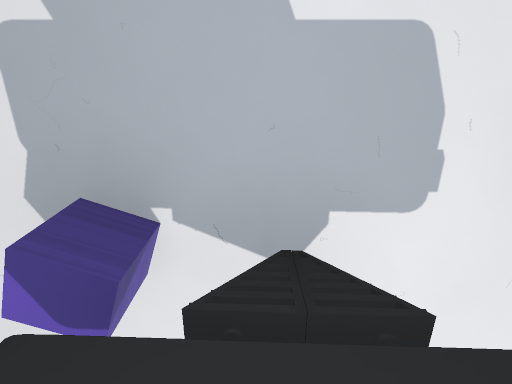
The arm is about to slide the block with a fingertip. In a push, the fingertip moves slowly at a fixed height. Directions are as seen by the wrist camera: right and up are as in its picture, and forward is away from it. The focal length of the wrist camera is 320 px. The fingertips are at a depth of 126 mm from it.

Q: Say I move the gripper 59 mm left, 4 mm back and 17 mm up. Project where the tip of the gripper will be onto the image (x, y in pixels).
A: (135, 222)

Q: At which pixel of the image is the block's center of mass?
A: (91, 264)

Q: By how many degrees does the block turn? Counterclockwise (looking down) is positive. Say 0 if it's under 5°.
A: 19
